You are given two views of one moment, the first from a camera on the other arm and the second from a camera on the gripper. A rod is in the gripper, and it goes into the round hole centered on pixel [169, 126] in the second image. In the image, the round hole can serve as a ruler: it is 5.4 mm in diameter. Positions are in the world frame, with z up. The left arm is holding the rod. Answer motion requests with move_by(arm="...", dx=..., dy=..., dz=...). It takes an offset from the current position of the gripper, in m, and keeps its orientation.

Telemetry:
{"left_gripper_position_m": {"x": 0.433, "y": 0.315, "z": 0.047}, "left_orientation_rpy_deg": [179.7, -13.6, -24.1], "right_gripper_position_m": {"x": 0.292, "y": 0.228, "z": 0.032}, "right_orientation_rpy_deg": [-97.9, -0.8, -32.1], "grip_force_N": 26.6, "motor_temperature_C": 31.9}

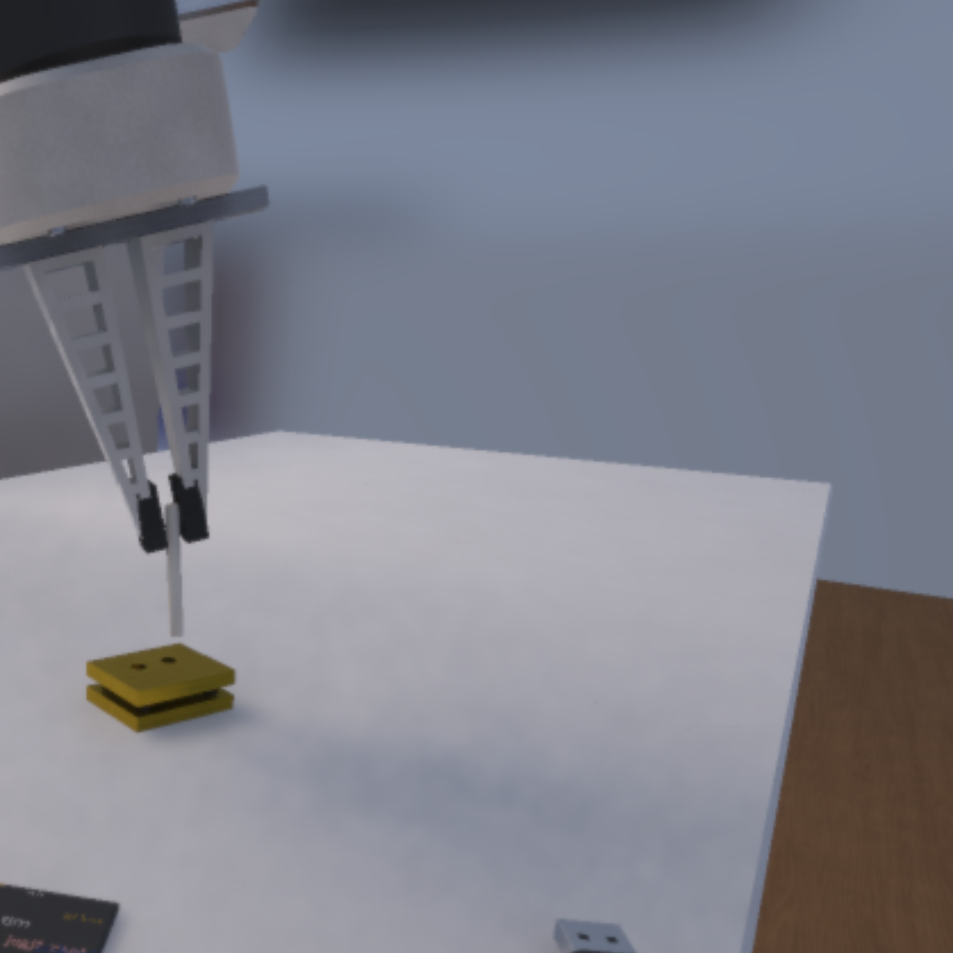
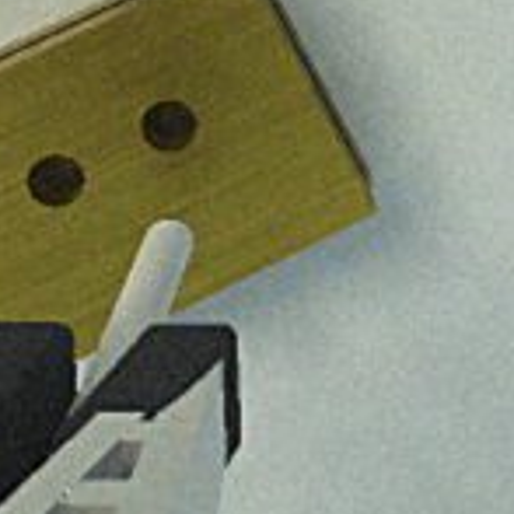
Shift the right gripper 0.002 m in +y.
move_by(arm="right", dx=0.000, dy=0.002, dz=0.000)
